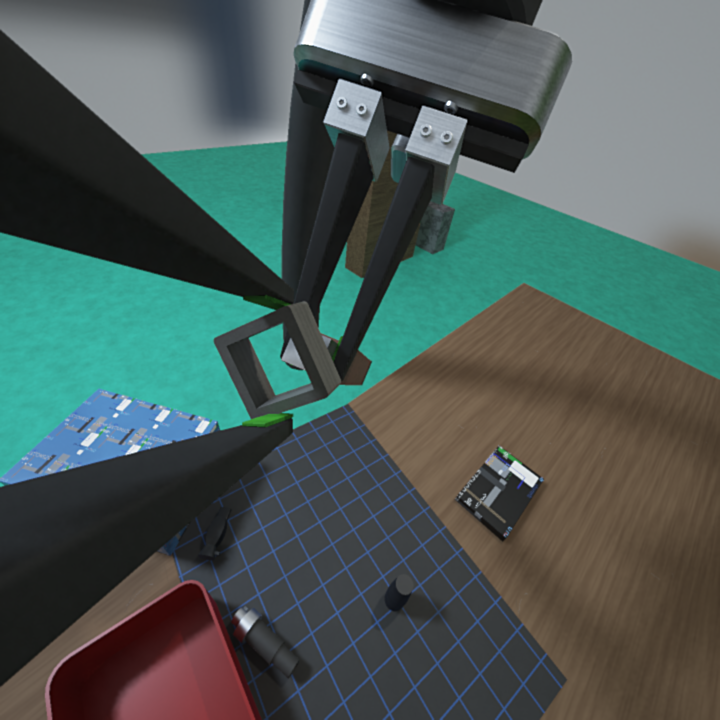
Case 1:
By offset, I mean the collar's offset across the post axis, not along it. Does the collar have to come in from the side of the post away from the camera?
Yes
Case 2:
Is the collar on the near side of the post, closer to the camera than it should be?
No
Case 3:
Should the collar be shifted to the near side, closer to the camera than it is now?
Yes
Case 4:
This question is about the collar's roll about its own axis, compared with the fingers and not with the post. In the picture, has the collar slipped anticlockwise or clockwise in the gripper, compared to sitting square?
anticlockwise
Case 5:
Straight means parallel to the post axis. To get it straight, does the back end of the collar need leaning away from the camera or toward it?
Toward the camera
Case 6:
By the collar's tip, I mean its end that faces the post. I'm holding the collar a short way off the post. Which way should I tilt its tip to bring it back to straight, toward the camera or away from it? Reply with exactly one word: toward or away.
away
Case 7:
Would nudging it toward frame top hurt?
No
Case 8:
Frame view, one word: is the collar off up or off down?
down
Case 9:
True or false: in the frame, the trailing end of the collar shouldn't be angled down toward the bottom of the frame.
True
